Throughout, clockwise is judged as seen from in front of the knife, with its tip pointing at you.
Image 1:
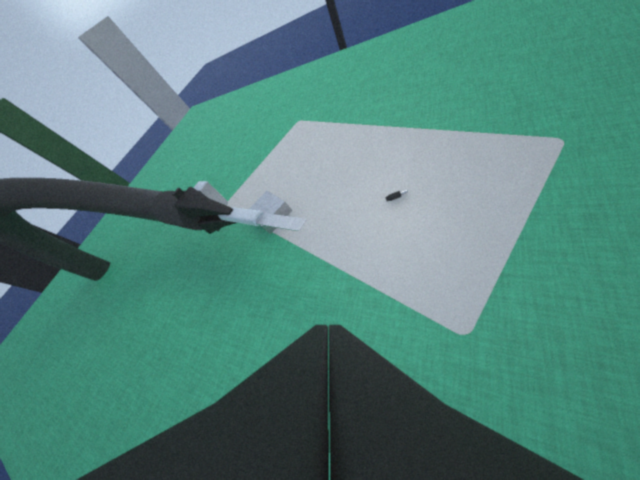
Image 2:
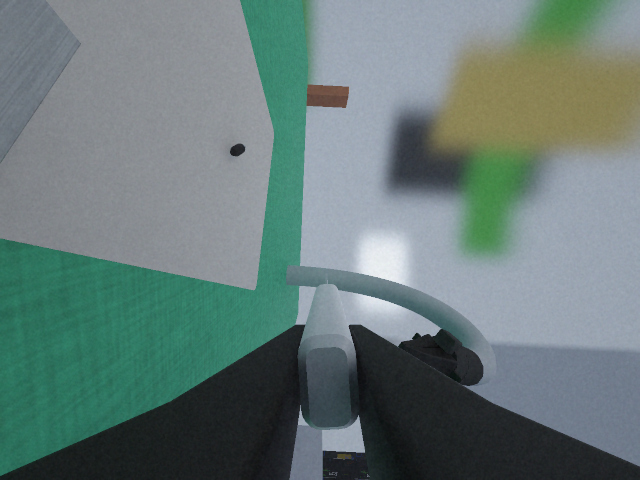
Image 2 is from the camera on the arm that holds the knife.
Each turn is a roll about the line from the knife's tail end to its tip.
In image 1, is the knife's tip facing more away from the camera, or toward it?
Toward
